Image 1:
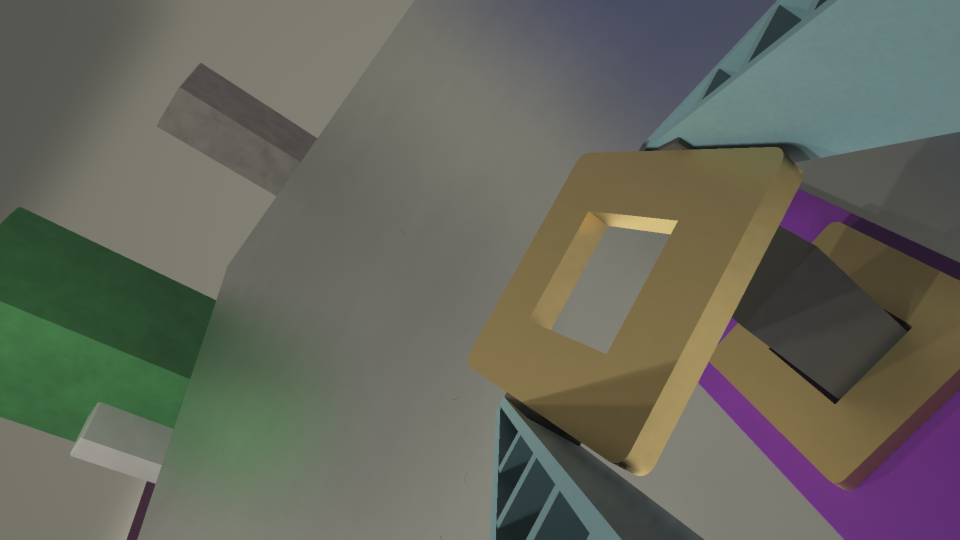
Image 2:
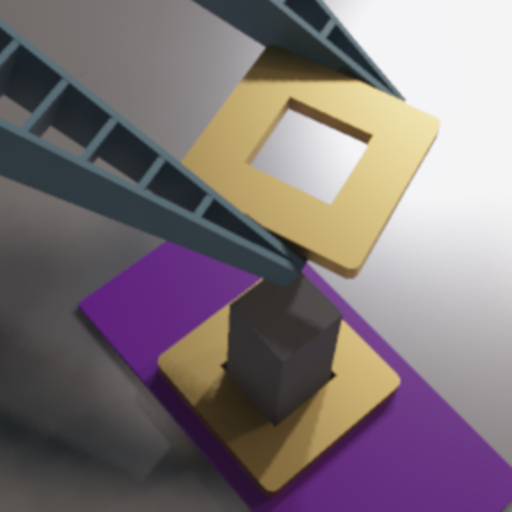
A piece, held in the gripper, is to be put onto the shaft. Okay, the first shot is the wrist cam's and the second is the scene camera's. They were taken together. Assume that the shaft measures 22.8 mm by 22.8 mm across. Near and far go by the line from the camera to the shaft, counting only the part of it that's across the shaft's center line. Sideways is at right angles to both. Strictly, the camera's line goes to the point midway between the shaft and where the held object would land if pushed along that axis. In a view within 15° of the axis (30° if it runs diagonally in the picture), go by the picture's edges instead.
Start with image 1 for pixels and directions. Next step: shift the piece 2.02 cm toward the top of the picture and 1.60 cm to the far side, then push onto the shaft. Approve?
Not yet. Turn the piece 20° clockwise, as seen from its back end. Then make that move, and guide it straight on.
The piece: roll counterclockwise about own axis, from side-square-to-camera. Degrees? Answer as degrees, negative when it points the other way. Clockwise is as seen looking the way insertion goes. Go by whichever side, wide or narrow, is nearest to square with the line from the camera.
13
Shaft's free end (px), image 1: (747, 265)
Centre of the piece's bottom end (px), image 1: (617, 289)
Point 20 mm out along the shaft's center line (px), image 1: (694, 221)
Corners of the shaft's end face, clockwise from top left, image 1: (750, 209), (817, 246), (742, 326), (687, 280)
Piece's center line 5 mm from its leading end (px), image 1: (600, 277)
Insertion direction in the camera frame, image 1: [0.76, 0.47, 0.45]
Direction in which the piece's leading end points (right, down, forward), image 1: [0.76, 0.48, 0.45]
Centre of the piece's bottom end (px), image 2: (308, 161)
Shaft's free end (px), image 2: (286, 309)
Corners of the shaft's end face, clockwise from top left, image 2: (229, 304), (289, 259), (343, 314), (283, 362)
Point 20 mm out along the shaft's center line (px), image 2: (290, 274)
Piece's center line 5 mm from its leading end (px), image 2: (309, 150)
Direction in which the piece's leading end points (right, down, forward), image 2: [-0.02, 0.62, 0.78]
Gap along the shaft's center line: 3.68 cm
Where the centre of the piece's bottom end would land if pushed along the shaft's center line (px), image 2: (298, 231)
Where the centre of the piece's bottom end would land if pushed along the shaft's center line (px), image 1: (730, 367)
